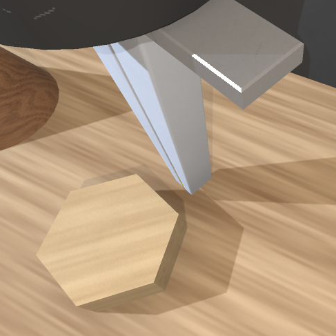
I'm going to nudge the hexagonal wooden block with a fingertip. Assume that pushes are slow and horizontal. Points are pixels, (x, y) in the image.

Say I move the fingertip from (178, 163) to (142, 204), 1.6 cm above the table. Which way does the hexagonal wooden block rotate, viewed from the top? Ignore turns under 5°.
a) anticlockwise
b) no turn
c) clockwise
b
